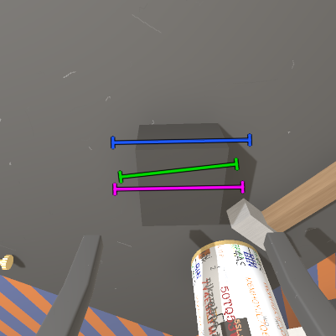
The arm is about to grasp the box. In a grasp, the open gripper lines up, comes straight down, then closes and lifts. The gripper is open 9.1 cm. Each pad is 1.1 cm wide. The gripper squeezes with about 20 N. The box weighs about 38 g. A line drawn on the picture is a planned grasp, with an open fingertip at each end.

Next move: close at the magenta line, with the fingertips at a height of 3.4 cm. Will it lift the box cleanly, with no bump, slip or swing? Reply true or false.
true
